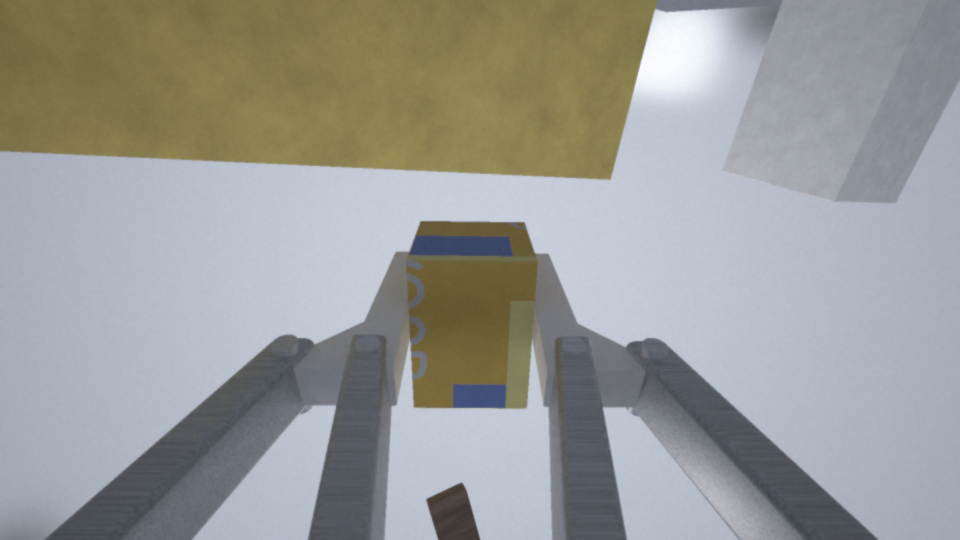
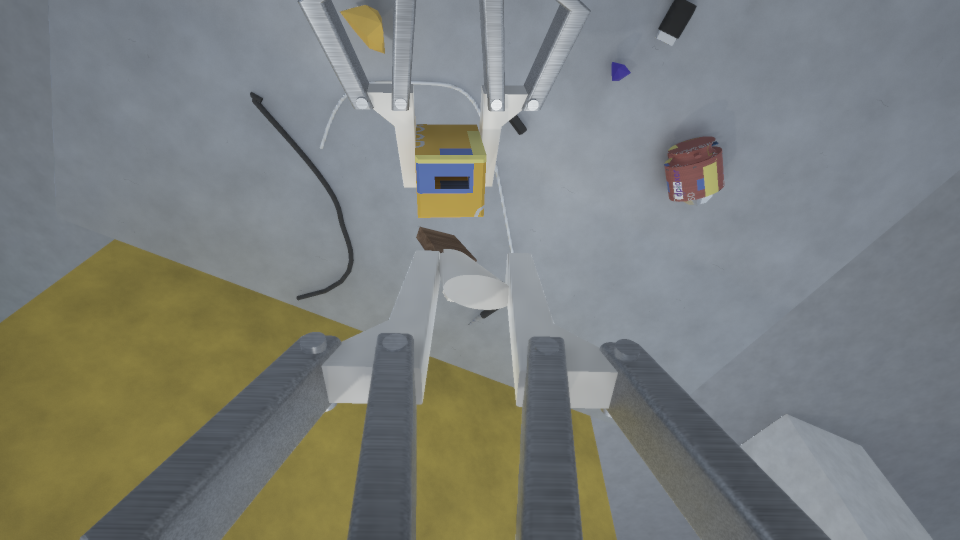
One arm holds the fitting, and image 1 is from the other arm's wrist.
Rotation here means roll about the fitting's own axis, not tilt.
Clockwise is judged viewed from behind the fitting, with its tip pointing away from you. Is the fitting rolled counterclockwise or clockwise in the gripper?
clockwise

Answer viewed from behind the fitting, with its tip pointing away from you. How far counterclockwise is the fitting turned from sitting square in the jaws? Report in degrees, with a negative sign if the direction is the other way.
-19

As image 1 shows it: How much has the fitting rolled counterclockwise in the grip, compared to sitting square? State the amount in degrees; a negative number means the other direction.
19

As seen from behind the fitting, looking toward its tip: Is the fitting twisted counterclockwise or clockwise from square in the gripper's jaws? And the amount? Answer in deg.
19° clockwise

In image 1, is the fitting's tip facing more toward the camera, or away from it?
toward
